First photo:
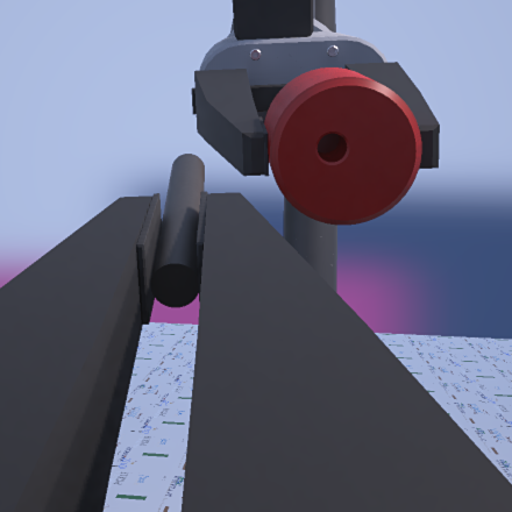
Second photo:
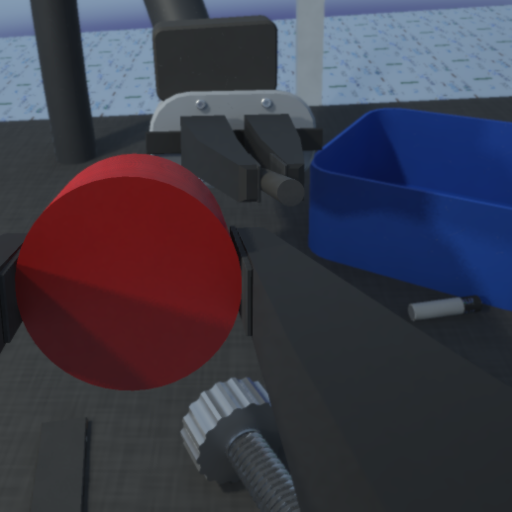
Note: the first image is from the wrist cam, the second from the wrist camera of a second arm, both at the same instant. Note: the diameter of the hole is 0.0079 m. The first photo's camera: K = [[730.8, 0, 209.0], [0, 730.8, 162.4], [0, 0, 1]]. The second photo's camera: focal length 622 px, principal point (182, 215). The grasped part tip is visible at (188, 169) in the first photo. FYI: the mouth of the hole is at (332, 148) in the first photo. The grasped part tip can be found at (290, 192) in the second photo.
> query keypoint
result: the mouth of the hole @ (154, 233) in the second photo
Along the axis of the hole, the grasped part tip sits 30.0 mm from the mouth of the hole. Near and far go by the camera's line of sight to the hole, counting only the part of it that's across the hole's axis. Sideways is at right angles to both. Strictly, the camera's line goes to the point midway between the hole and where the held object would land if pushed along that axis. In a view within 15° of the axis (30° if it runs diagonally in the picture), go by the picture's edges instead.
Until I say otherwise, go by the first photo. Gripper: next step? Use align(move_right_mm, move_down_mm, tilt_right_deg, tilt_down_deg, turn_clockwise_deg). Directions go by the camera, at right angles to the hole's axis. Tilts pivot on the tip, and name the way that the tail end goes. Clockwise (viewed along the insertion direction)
align(37.1, 1.0, 0, -6, 0)
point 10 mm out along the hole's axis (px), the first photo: (338, 156)
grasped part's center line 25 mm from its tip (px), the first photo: (183, 210)
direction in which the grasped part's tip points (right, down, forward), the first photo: [0.01, -0.31, 0.95]
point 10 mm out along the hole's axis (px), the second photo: (155, 222)
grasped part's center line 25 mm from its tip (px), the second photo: (275, 185)
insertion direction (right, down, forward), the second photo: [0.02, 0.23, -0.97]
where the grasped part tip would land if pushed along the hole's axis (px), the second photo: (315, 218)
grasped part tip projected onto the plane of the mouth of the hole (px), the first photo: (192, 144)
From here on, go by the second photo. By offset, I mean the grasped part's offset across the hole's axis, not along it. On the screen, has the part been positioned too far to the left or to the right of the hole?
It has been positioned too far to the right.
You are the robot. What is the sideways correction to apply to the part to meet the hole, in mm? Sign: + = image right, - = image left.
-35 mm
